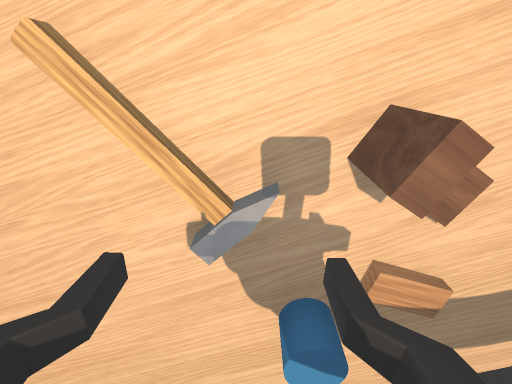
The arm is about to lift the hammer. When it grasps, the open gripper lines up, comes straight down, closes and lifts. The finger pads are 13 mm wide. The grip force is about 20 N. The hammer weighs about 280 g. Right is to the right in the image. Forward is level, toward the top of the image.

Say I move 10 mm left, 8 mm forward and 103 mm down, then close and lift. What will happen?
A finger hits the hammer on the way in.

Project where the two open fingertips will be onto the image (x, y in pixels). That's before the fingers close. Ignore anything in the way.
(172, 165) and (279, 168)

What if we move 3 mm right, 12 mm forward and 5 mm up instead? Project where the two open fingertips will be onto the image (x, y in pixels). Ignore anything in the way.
(121, 248) and (339, 254)

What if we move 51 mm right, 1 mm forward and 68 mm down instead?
(257, 194) and (382, 198)

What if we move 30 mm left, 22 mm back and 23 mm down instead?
(95, 272) and (250, 275)

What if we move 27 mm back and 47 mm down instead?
(169, 251) and (301, 254)

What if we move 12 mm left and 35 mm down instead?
(132, 221) and (285, 225)

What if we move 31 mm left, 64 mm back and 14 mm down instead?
(101, 347) and (248, 350)

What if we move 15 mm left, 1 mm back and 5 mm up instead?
(80, 277) and (288, 282)

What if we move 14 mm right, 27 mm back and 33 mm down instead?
(188, 266) and (332, 269)
